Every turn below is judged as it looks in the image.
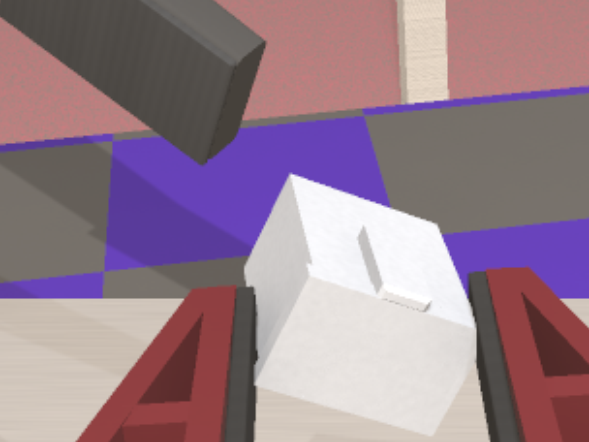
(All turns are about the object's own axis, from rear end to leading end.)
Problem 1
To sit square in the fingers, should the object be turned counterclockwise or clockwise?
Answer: counterclockwise
